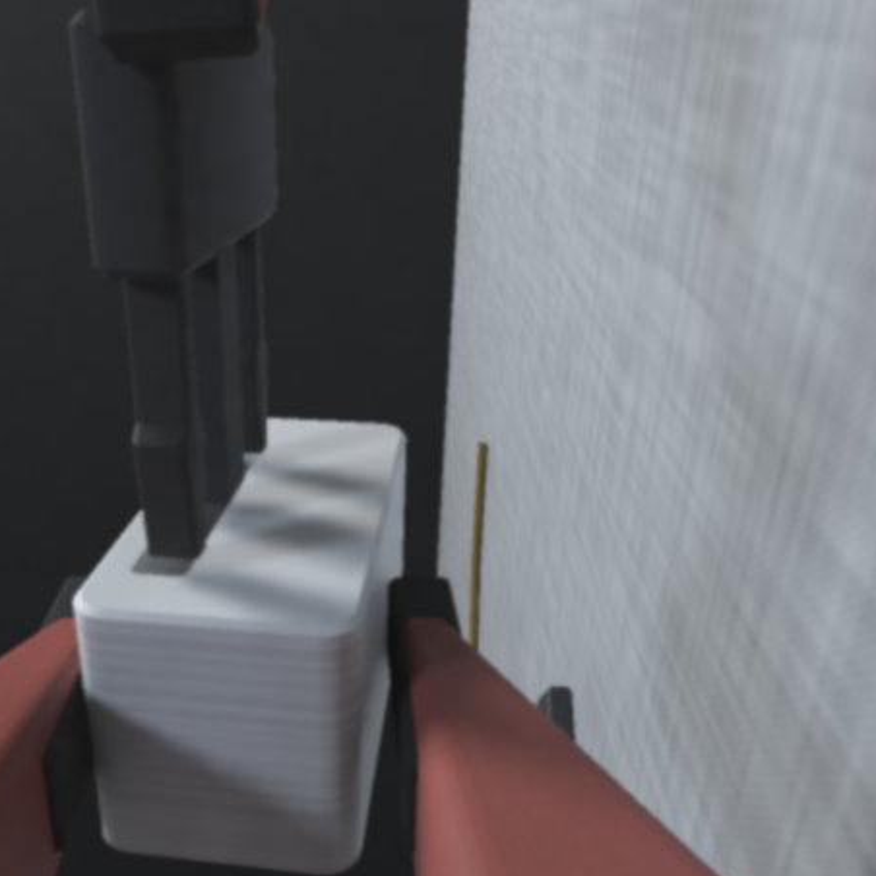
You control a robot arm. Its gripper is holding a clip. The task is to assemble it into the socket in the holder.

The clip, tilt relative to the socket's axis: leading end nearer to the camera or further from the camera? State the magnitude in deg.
0°
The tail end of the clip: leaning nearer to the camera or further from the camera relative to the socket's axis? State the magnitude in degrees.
0°
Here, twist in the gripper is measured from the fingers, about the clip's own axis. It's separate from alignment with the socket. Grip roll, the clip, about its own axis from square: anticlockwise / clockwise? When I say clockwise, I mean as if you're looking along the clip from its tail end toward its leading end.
clockwise
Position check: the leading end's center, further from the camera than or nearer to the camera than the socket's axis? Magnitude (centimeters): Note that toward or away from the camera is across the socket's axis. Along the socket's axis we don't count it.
nearer, 0.2 cm
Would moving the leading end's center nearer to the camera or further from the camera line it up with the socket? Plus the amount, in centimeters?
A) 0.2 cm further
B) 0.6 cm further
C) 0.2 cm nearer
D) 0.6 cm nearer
A
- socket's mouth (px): (204, 500)
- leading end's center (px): (215, 493)
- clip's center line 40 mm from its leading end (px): (193, 109)
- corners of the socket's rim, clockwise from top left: (219, 443), (263, 445), (185, 577), (127, 573)
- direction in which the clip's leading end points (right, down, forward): [0.00, 0.92, 0.40]
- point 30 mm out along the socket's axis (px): (188, 234)
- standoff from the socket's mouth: 0.2 cm
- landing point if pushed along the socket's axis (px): (215, 508)
